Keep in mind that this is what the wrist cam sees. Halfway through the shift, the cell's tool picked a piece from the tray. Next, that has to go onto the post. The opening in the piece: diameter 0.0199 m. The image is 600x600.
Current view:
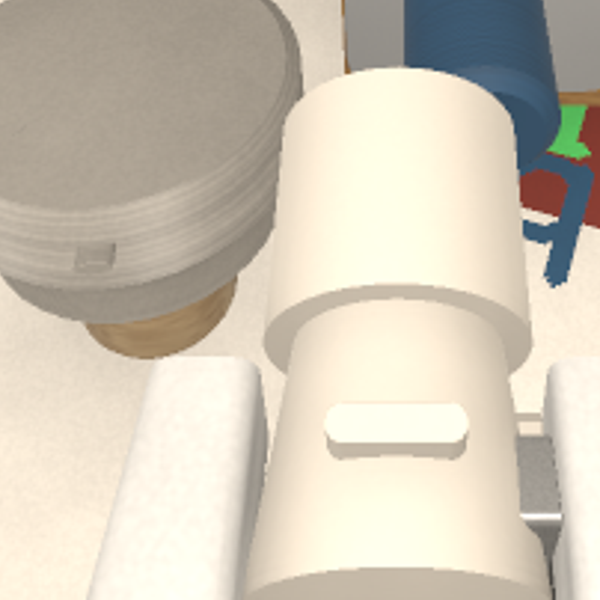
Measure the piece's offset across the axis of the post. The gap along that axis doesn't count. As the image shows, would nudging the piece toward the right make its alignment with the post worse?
No
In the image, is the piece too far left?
Yes
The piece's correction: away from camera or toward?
Away from the camera.
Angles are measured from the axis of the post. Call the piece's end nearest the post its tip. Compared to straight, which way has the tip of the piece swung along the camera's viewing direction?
Toward the camera
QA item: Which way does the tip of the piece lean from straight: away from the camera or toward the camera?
The tip leans 9° toward the camera.
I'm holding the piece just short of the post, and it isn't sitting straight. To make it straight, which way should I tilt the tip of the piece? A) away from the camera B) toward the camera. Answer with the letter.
A
